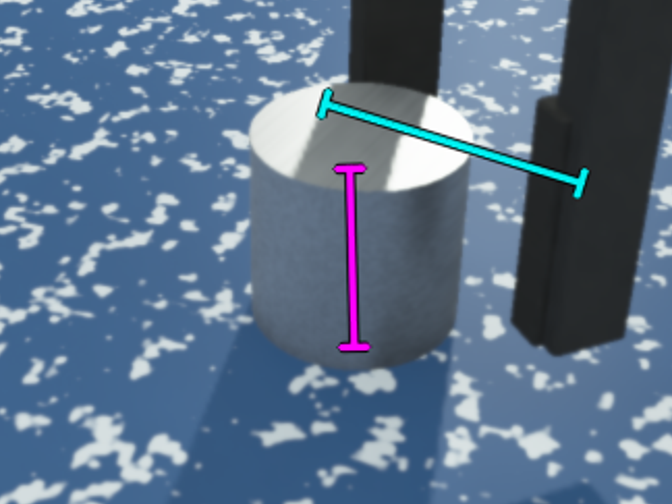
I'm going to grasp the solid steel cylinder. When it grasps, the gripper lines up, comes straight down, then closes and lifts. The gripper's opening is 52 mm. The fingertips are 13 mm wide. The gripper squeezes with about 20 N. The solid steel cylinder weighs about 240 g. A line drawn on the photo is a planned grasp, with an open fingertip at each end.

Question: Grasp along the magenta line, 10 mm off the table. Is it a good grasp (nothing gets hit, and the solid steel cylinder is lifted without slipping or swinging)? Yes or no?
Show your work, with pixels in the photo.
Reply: Open fingertips: (354, 347) and (349, 168)
Way in: clear.
The fingers overlap it by 23 mm from their tips.
Width at the pads: 34 mm
Once gripped, the pads press on it head-on.
Weight: about 240 g
Center of mass: (357, 221), 1 mm horizontally from the middle of where it's gripped
The pads can hold that.
Answer: Yes
